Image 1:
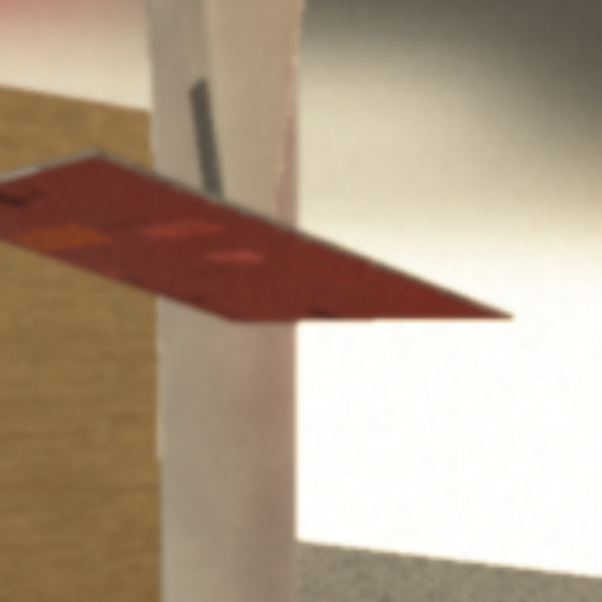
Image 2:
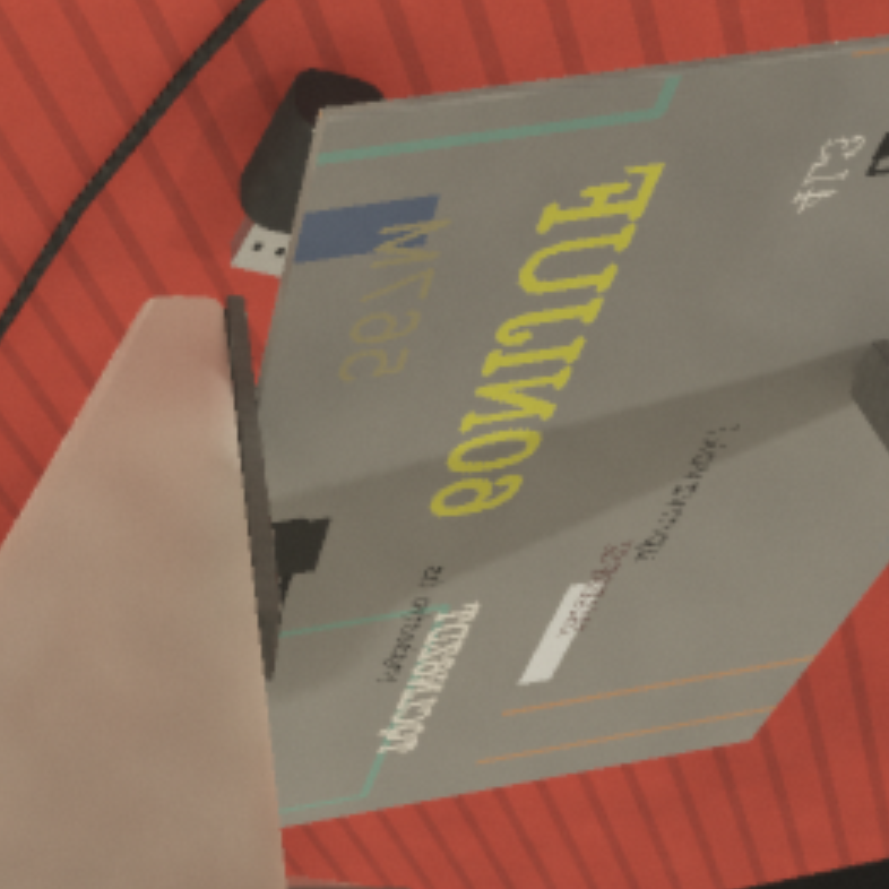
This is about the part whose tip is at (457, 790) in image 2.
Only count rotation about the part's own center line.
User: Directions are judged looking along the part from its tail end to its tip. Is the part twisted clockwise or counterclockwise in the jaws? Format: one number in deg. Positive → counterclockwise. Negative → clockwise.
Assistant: 16
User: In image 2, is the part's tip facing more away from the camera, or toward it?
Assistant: away
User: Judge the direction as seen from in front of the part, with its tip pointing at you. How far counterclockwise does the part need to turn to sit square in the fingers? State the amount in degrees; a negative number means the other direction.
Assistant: 16
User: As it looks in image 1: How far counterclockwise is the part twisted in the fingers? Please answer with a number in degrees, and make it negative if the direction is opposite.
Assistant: -16
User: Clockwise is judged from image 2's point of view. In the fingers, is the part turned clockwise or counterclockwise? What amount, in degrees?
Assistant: counterclockwise, 16 deg
